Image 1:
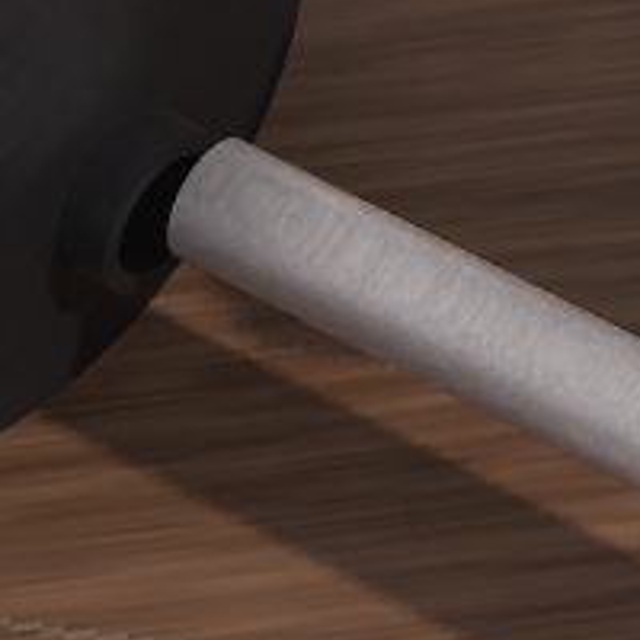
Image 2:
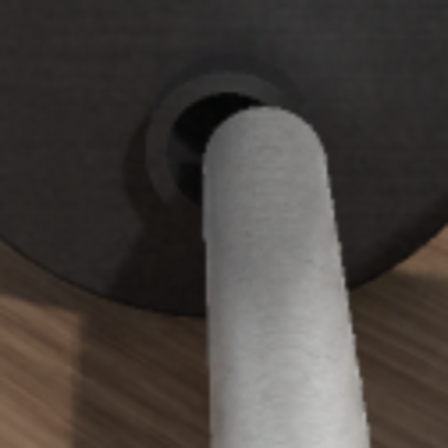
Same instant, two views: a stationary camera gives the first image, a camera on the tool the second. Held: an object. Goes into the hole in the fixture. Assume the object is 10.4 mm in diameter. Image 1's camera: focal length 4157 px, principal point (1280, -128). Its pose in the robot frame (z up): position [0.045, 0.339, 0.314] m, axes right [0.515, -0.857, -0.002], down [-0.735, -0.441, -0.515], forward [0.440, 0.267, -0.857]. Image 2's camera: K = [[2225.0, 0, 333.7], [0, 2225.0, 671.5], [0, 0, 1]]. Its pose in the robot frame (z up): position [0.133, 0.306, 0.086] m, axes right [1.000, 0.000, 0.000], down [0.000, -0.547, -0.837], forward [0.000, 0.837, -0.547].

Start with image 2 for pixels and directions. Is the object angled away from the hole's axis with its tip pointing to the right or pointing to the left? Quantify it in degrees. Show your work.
Tip at (264, 166)
50 mm back along its center line: (289, 435)
If it were straight, that would be at (244, 435)
The difference has a component of 44.3 px to the right
At about 15.09 px/mm, that's 44.3 / 15.09 = 2.9 mm
Its rear end leans asin(2.9 / 50) = 3° that way, so its tip points to the left
Final answer: left, 3°
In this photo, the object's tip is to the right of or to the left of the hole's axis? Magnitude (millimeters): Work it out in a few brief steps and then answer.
Tip at (264, 166), hole at (229, 154)
Gap along the axis ≈ 1.7 mm
Pushed straight in, it lands at (265, 159)
Its miss has a component of 36.1 px to the right
Scale that way ≈ 11.69 px/mm
Offset = 36.1 / 11.69 = 3.1 mm
Final answer: right, 3.1 mm
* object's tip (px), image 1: (208, 197)
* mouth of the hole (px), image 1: (165, 214)
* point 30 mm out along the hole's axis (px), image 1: (471, 394)
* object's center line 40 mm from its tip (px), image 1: (636, 413)
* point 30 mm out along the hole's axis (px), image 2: (213, 296)
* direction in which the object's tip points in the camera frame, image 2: [-0.06, -0.55, 0.84]
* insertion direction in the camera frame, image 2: [0.00, -0.55, 0.84]
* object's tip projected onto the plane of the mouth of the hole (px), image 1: (191, 187)
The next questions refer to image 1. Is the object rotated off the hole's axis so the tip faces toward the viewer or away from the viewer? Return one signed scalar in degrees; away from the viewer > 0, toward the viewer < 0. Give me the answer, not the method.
-1
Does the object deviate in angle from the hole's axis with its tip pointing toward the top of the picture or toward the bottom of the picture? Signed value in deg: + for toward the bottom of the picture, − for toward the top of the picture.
3
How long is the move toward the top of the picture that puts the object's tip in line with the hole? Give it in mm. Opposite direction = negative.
-2.8
